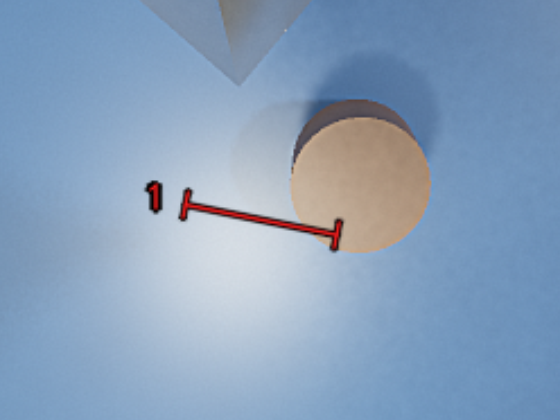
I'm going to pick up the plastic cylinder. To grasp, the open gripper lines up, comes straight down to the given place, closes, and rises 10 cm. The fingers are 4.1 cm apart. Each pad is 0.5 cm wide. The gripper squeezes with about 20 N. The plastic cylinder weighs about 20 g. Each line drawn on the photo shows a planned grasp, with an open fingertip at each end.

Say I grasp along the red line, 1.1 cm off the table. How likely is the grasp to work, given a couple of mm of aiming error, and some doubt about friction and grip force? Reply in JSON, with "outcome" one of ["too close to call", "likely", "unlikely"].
{"outcome": "unlikely"}
